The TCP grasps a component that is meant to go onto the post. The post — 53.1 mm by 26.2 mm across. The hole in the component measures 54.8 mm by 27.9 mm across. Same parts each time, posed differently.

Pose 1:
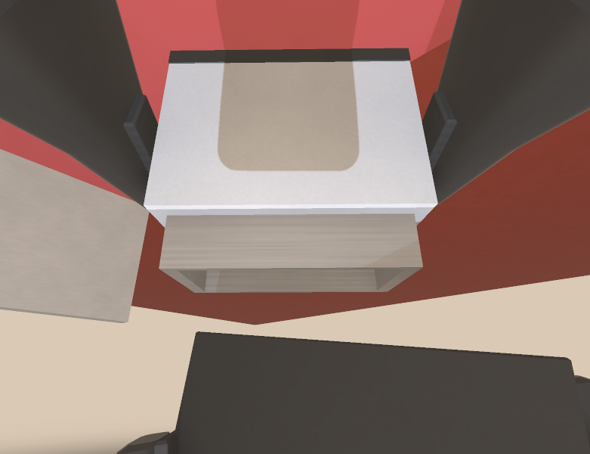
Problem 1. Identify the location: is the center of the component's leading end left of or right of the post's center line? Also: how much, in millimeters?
Right, 14 mm
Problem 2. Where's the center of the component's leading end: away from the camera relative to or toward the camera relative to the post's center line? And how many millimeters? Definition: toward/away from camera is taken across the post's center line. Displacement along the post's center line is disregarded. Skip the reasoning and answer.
Toward, 9 mm

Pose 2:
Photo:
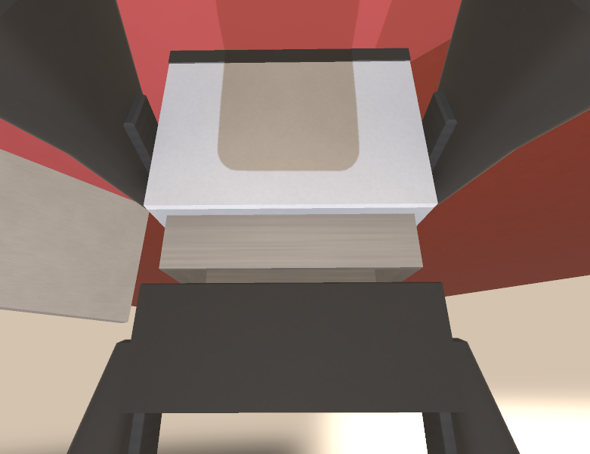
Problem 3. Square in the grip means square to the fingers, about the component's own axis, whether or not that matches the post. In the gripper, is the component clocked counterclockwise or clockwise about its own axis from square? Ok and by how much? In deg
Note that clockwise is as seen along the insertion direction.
0°
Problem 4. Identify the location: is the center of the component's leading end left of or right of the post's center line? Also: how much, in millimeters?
0 mm
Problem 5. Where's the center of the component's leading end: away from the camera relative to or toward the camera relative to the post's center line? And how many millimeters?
0 mm

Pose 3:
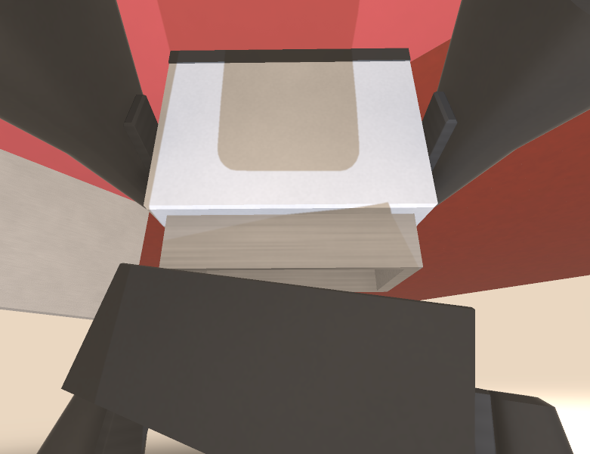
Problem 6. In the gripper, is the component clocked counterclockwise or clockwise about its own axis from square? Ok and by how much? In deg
0°
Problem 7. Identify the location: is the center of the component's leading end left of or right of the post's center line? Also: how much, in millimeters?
0 mm
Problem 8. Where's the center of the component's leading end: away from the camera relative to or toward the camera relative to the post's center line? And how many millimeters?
Toward, 16 mm

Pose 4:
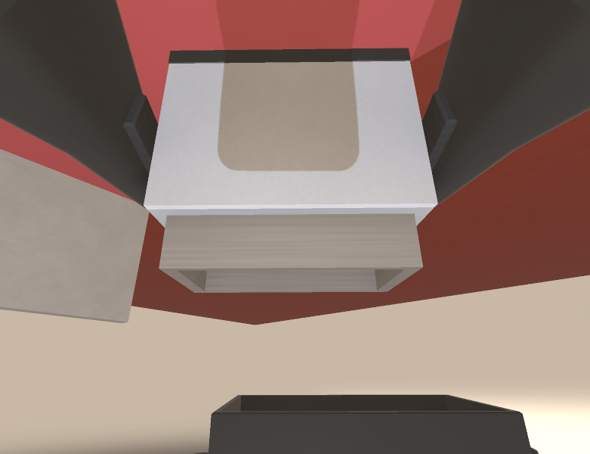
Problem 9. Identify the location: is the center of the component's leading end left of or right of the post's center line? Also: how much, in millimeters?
Right, 13 mm
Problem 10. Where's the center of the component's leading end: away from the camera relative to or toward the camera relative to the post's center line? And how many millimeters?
Away, 9 mm

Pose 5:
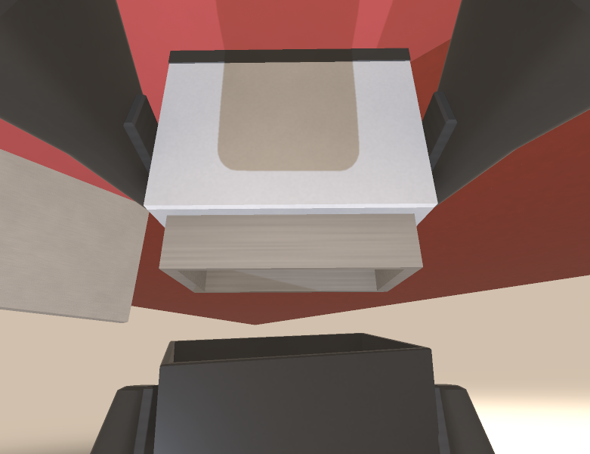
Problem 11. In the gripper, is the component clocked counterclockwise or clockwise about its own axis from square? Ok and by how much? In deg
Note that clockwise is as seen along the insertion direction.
Clockwise, 17°
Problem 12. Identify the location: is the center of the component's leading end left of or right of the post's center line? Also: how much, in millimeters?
0 mm
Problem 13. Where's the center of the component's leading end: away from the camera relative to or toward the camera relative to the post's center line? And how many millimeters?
Away, 8 mm

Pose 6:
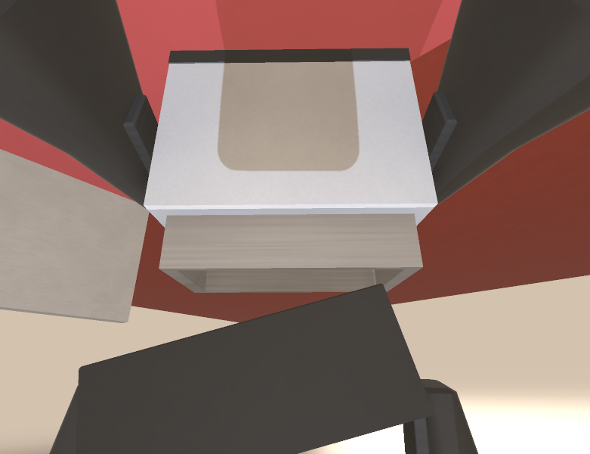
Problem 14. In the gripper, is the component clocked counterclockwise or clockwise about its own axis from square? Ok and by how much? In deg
Counterclockwise, 1°
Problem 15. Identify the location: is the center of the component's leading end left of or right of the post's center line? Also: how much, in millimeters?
Left, 9 mm
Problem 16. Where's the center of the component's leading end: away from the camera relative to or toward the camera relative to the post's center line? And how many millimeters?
Away, 1 mm

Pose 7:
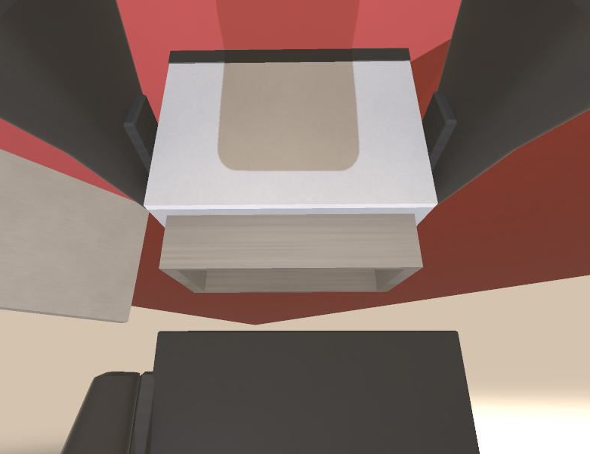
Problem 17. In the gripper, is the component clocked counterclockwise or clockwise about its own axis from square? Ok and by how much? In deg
Counterclockwise, 20°
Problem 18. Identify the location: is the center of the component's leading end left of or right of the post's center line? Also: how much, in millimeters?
Right, 2 mm
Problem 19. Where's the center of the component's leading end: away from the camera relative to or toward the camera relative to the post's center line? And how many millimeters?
Away, 2 mm

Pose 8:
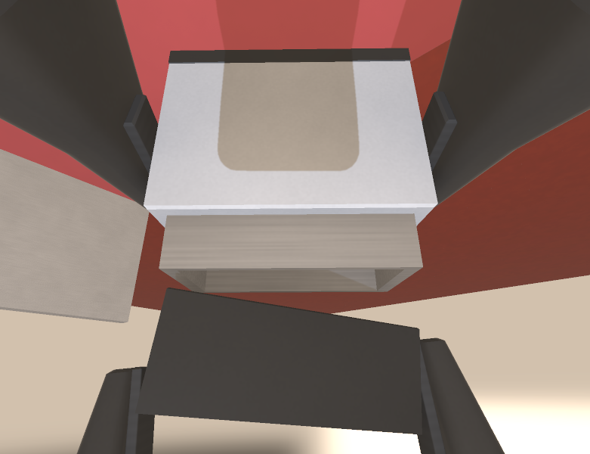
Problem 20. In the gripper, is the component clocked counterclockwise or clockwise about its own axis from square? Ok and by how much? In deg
Clockwise, 17°
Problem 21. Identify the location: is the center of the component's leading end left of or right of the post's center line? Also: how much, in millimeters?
Left, 1 mm
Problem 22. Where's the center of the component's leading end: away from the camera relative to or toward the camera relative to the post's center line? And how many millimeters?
Away, 9 mm
